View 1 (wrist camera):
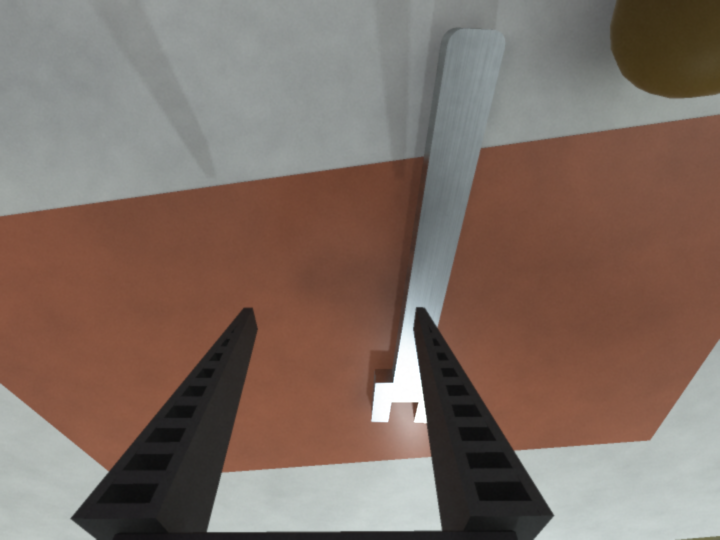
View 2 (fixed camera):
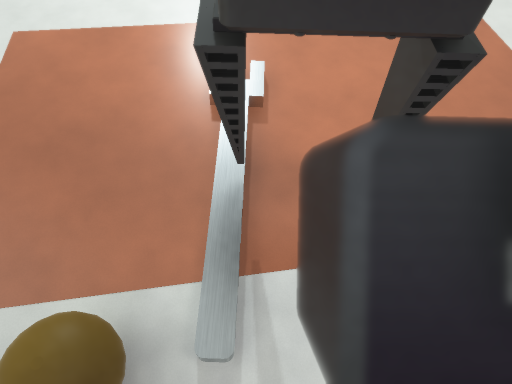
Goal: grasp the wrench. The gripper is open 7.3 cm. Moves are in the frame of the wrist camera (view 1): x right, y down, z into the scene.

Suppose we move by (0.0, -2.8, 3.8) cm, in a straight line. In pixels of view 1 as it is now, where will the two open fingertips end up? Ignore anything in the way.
(274, 260) and (403, 260)

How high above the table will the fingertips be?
-1.4 cm

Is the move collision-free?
No
